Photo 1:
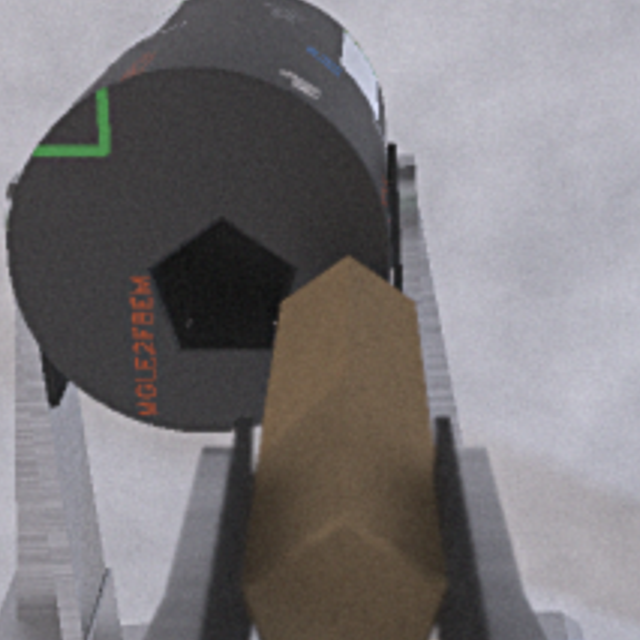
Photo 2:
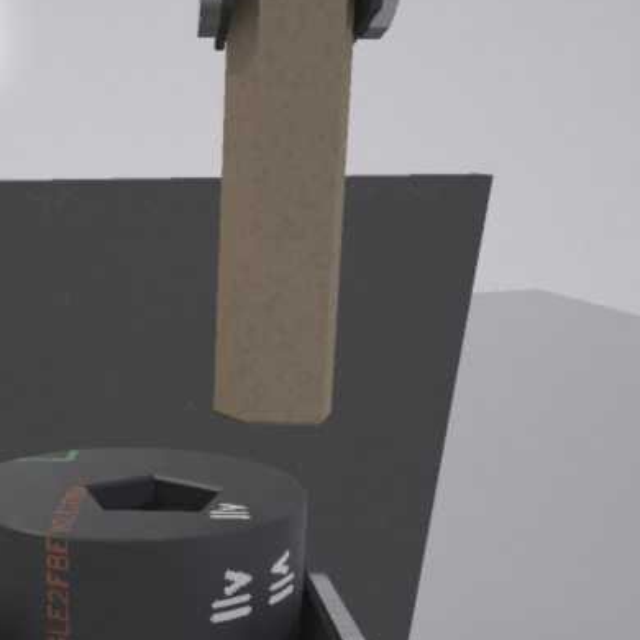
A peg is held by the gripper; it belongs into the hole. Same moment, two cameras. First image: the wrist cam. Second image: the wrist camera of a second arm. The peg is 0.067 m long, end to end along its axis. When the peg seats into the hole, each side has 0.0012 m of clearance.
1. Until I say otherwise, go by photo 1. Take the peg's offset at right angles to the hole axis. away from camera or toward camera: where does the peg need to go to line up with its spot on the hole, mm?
away from camera, 3.3 mm

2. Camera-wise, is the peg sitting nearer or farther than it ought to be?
nearer

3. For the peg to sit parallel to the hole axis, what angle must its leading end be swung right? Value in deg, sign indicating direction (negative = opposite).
0

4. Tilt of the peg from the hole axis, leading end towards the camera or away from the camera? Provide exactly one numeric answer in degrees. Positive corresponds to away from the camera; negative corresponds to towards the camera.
1

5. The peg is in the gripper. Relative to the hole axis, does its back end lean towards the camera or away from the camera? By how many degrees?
Towards, 1°

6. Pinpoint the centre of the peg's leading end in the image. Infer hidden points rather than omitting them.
(348, 321)

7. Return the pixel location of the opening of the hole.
(223, 294)

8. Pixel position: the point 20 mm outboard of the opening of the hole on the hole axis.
(206, 353)

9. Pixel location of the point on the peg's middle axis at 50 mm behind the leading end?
(345, 514)

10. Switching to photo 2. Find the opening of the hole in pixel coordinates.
(153, 492)

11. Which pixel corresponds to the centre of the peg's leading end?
(274, 417)

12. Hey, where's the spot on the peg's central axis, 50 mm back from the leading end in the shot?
(293, 21)

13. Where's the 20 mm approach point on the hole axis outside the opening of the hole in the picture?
(154, 349)

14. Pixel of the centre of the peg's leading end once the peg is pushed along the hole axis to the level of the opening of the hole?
(271, 493)

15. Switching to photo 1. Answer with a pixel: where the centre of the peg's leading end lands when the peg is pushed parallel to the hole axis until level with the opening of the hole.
(350, 290)
